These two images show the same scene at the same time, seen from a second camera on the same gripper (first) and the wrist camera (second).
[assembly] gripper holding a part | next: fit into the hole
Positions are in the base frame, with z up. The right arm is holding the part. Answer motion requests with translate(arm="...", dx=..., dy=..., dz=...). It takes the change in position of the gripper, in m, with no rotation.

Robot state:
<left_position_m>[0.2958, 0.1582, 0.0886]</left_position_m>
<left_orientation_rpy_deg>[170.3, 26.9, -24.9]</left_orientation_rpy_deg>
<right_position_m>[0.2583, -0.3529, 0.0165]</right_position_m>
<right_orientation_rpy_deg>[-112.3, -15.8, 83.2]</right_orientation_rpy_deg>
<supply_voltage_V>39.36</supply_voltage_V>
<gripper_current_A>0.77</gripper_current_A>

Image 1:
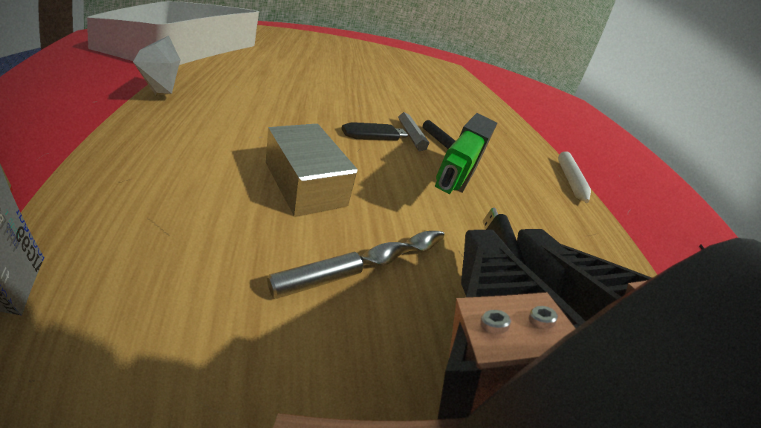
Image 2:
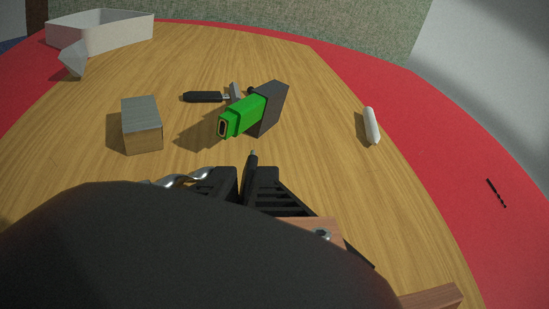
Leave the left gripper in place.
translate(arm="left", dx=0.0000, dy=0.0000, dz=0.0000)
